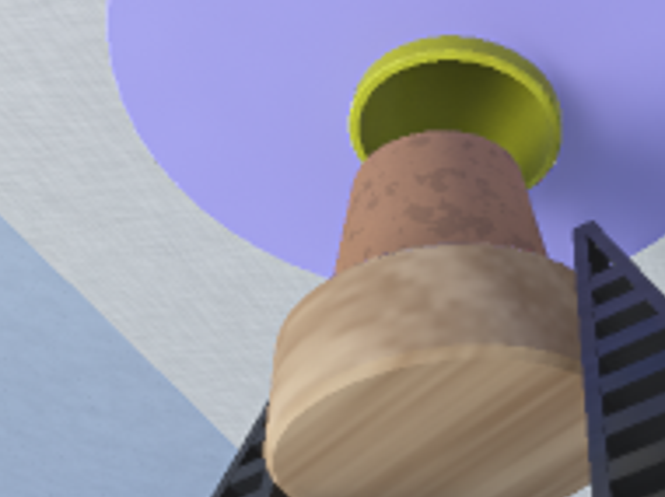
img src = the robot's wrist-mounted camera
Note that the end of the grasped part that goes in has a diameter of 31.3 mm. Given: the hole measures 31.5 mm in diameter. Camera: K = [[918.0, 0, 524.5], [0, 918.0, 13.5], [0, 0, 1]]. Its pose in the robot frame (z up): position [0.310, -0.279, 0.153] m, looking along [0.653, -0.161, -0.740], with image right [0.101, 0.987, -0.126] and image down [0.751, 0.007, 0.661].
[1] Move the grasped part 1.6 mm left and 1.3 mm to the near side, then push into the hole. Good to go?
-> No. That move goes the wrong way. Tilt the grasped part's rear end 8° left and 3° to the near side, pivoting on its leading end. Shift the grasped part 1.6 mm right and 1.3 mm to the near side. Then slide it straight in.
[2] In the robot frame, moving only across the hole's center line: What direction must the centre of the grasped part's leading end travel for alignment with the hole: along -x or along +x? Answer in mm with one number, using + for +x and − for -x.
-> -0.9
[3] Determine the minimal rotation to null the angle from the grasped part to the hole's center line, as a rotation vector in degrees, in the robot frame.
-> [7, -5, 1]
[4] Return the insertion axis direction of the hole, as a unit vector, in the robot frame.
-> [0.11, -0.12, -0.99]
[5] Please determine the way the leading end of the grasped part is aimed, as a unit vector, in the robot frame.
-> [0.02, -0.25, -0.97]
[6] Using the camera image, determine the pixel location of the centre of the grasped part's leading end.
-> (438, 190)
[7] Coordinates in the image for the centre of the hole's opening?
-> (455, 136)
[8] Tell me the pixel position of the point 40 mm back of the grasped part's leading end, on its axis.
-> (453, 448)
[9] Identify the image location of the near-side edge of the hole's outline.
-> (464, 60)
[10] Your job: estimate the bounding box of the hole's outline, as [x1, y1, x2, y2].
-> [358, 60, 551, 203]
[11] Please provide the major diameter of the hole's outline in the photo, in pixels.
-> 193 px
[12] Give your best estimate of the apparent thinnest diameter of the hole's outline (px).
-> 143 px
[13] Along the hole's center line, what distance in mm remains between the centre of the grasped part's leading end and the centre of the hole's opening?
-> 11.1 mm
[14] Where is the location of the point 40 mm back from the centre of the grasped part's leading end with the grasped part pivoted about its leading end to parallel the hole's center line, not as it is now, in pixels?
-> (405, 438)
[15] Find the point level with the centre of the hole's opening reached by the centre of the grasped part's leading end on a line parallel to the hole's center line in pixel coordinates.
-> (444, 140)
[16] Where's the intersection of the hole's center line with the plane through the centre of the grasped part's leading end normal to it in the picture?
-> (449, 185)
